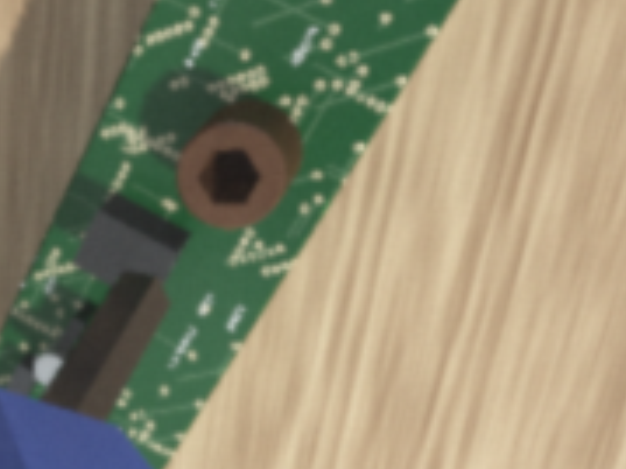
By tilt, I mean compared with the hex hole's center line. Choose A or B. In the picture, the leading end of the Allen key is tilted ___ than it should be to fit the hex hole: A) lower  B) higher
B

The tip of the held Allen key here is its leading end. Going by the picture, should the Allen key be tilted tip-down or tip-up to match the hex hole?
tip-down

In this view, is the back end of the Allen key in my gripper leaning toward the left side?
No

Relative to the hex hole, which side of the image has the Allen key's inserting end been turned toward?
Left

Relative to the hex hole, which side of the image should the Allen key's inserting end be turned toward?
Right

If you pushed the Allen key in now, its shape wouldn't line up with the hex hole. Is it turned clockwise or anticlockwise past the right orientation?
It's turned clockwise past it.

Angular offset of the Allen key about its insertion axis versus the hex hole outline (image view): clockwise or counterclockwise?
clockwise

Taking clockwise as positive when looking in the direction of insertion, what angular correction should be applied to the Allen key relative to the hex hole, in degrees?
-9°

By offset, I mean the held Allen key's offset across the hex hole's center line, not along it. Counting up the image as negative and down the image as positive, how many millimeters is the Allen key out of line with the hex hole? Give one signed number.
+6 mm

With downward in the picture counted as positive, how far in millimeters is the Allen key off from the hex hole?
+6 mm

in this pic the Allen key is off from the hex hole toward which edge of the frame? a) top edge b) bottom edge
b

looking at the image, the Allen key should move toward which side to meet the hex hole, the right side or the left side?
the right side

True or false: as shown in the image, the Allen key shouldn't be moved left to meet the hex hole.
True
